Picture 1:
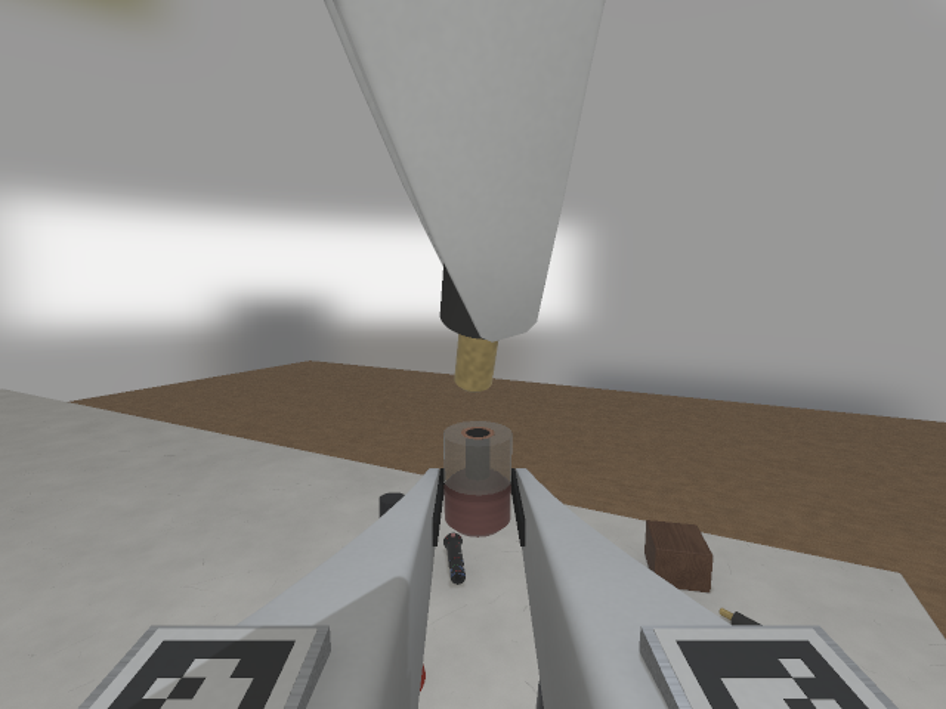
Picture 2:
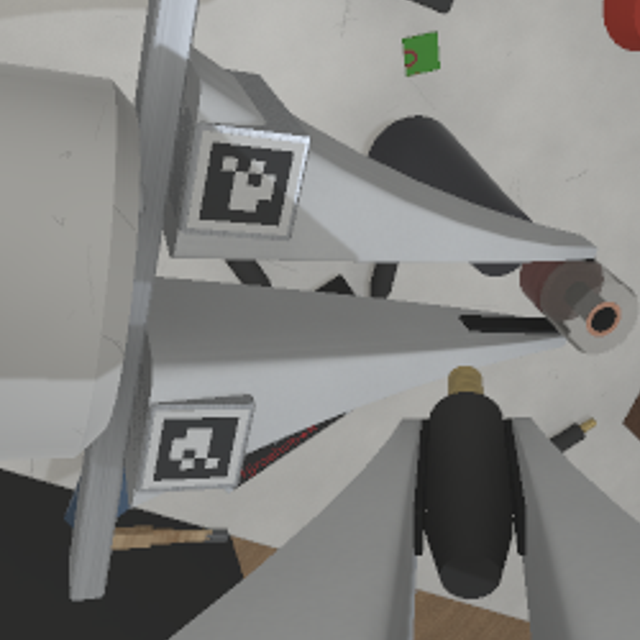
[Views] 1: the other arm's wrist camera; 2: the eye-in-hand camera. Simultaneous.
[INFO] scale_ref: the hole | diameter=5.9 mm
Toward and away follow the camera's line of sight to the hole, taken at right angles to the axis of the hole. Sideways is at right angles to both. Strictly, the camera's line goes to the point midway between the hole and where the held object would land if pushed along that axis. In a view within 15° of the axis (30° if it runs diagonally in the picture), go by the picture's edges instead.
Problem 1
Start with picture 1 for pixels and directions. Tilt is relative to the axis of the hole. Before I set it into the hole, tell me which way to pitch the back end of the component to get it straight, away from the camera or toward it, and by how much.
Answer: Away from the camera by 21°
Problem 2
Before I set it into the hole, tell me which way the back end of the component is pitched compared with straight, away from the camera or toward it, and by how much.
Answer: Toward the camera by 21°
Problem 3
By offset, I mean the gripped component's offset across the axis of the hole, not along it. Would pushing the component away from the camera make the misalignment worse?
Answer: No
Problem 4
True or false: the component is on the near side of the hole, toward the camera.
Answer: True
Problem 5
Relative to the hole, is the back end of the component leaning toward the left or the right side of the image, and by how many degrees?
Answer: Toward the right side, 6 degrees
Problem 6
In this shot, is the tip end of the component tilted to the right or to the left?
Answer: It's tilted to the left.
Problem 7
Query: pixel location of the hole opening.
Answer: [477, 432]
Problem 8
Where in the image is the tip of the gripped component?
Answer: [472, 384]
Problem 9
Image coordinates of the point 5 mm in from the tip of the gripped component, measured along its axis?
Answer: [476, 355]
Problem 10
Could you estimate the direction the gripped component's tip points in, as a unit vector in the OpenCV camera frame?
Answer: [-0.10, 0.83, 0.55]
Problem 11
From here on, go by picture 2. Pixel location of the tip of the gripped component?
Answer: [465, 377]
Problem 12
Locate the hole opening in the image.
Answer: [603, 319]
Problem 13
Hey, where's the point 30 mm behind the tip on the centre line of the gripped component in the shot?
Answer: [469, 520]
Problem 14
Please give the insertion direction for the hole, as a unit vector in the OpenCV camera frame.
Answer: [-0.35, -0.38, 0.85]
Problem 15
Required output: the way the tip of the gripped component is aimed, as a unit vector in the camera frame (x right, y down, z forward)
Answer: [0.02, -0.41, 0.91]
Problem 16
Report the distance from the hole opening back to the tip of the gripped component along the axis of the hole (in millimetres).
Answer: 24.3 mm
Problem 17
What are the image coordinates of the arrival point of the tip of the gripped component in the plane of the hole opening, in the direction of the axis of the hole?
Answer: [413, 303]
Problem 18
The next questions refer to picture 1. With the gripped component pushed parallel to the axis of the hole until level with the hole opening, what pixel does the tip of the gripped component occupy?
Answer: [472, 535]
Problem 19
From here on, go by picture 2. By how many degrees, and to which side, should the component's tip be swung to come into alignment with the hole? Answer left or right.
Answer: 17 degrees, left
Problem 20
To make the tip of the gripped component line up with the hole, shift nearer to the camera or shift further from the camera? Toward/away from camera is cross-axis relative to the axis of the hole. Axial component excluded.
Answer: Further
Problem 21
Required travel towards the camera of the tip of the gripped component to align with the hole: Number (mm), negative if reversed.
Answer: -34.6
